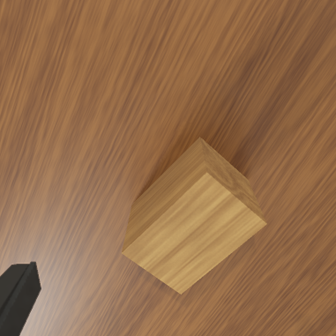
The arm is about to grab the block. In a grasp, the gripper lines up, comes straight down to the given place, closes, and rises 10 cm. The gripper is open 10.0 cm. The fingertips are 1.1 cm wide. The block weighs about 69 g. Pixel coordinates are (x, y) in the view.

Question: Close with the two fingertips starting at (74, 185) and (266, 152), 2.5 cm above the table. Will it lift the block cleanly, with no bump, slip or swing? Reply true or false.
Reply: false
